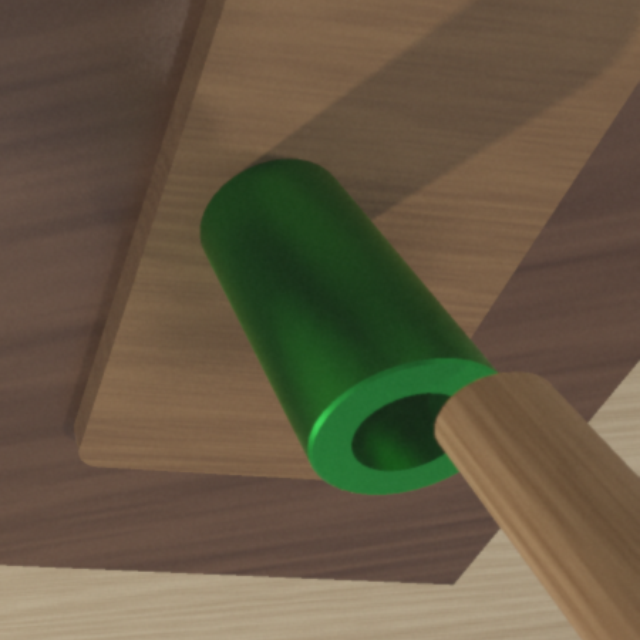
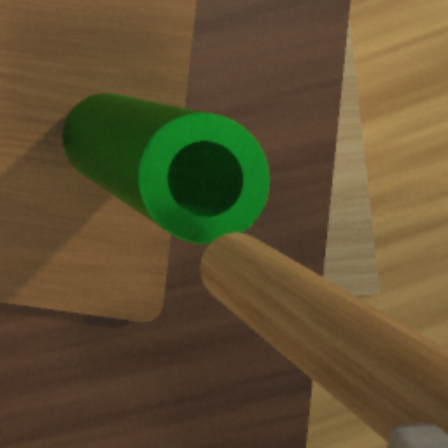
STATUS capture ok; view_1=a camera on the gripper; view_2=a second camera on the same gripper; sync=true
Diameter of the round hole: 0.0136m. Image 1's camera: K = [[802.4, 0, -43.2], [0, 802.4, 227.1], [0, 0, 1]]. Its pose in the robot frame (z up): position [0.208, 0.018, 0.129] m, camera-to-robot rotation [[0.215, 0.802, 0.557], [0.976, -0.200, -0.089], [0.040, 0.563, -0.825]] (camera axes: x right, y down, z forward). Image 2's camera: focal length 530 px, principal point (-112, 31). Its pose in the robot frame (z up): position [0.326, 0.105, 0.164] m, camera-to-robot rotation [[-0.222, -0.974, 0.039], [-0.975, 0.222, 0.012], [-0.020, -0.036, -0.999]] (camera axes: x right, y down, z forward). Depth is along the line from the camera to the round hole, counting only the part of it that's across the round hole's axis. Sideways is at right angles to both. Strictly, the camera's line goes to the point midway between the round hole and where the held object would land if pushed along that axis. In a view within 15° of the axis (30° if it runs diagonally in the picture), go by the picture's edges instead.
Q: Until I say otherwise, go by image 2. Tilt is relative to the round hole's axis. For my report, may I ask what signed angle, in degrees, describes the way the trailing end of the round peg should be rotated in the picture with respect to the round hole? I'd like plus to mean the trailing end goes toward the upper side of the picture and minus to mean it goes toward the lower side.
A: +2°
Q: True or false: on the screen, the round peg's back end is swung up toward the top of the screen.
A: False
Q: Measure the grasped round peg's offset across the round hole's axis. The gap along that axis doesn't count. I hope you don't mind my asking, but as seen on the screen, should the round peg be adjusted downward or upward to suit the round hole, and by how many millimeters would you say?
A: Upward, 11.0 mm
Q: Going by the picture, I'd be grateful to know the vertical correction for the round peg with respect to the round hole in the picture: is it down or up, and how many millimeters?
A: Up, 11.0 mm
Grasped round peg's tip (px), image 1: (490, 410)
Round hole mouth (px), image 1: (409, 433)
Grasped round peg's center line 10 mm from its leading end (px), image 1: (556, 490)
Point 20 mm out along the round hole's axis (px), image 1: (513, 592)
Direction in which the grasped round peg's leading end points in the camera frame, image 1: [-0.05, -0.54, 0.84]
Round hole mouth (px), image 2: (205, 178)
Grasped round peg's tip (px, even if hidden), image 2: (234, 267)
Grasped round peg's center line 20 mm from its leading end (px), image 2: (332, 336)
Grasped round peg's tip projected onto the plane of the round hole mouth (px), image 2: (206, 249)
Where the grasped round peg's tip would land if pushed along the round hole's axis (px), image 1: (447, 356)
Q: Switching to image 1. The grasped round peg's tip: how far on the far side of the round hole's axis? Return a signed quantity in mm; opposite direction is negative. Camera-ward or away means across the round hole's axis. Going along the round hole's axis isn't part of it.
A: -9.4
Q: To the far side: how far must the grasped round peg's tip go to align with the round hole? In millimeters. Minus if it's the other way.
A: 9.4
